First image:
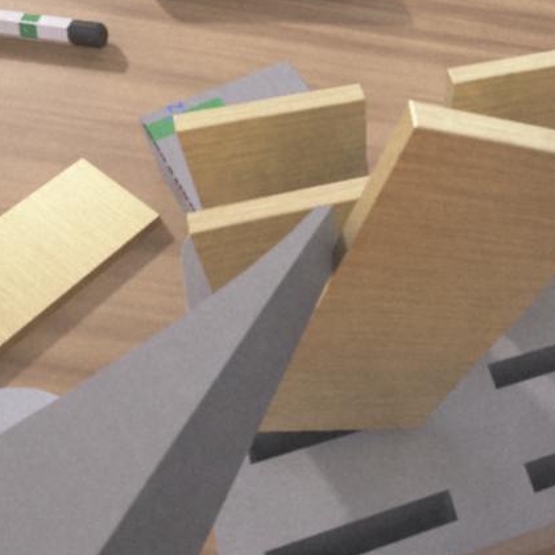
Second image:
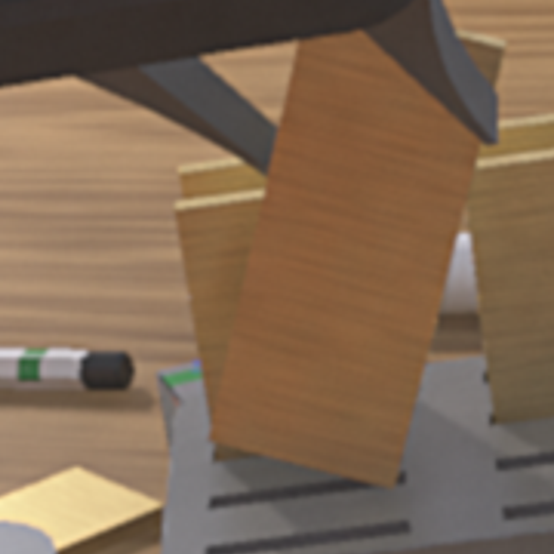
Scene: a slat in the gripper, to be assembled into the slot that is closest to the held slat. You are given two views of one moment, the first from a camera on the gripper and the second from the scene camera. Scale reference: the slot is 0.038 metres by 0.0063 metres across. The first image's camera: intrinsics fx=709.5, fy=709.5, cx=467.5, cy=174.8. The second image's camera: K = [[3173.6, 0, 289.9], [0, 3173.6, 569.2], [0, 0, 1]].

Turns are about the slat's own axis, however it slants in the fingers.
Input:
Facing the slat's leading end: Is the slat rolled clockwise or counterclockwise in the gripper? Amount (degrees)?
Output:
clockwise, 13 degrees
